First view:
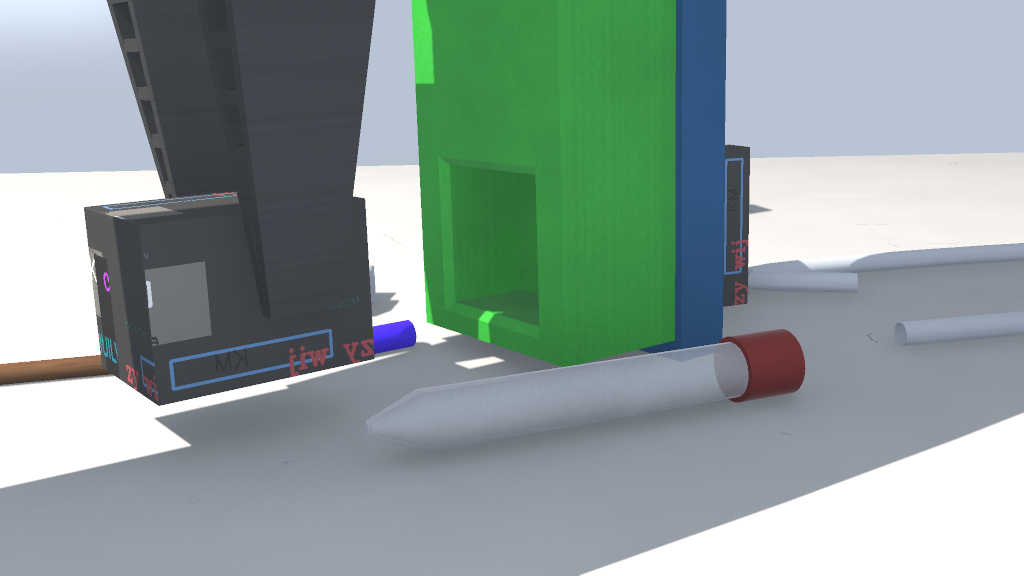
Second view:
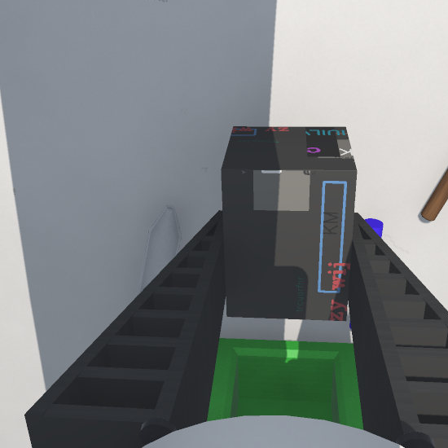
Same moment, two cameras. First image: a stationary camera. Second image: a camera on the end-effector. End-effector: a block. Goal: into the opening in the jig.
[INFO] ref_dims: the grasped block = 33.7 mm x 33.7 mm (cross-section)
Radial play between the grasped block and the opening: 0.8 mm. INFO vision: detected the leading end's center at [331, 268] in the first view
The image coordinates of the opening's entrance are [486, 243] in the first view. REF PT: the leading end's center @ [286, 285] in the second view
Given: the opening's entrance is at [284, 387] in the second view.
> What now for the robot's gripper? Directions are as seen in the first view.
It's lined up and straight, so guide it straight in.
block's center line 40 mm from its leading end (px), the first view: [148, 297]
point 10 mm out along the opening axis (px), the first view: [452, 249]
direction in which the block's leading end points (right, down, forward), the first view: [0.80, -0.15, 0.58]
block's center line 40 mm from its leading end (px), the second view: [288, 165]
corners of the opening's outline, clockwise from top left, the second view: [237, 351], [334, 355], [341, 431], [228, 425]
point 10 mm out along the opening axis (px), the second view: [285, 364]
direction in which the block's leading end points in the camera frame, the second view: [0.03, 0.90, 0.44]
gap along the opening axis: 41 mm
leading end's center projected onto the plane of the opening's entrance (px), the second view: [284, 387]
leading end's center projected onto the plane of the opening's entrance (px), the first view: [486, 244]
